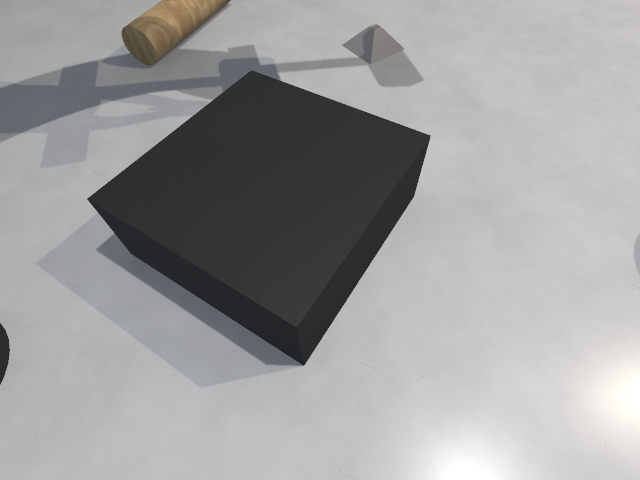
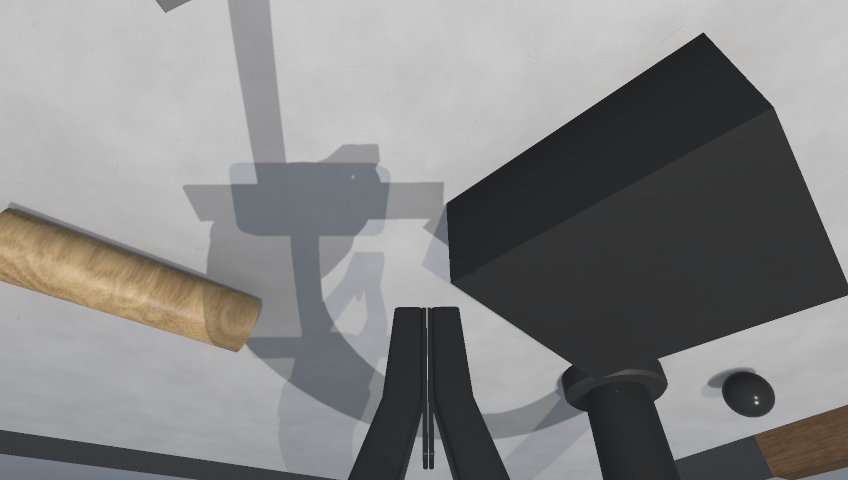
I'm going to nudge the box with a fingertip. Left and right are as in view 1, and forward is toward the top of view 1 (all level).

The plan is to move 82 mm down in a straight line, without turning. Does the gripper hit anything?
No
